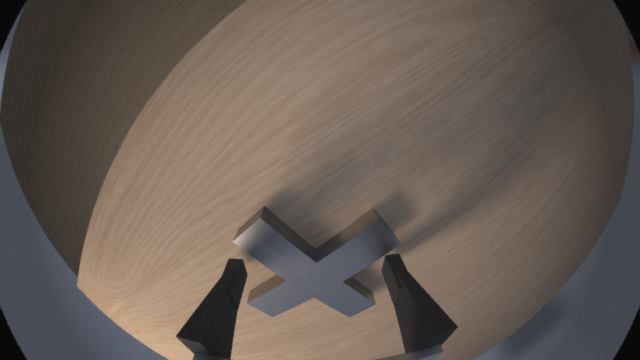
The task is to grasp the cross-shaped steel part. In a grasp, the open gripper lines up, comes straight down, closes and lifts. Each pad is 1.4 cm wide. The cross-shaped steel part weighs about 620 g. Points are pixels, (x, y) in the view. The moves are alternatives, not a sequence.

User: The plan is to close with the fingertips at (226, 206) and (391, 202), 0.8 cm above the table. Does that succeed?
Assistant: No

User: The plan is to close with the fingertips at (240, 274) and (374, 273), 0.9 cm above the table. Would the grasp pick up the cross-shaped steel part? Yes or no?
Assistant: Yes

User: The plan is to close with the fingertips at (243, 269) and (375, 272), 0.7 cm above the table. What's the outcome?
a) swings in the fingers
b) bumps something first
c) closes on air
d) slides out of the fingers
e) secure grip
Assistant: e

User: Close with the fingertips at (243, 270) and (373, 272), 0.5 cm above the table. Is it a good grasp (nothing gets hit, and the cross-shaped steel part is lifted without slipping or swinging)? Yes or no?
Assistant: Yes

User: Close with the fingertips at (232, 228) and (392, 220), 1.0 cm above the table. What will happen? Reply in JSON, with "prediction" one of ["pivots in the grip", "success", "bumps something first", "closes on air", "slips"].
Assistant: {"prediction": "bumps something first"}

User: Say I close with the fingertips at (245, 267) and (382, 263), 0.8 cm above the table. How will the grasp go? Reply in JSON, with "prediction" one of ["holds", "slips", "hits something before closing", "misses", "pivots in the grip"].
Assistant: {"prediction": "holds"}

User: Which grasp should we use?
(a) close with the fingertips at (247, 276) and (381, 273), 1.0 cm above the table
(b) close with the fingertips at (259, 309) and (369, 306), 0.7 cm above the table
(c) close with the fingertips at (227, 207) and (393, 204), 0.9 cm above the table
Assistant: (a)

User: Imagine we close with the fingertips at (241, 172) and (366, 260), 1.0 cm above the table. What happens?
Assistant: A finger hits the cross-shaped steel part on the way in.

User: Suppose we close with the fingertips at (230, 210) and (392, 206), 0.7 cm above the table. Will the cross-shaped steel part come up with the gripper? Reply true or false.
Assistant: false
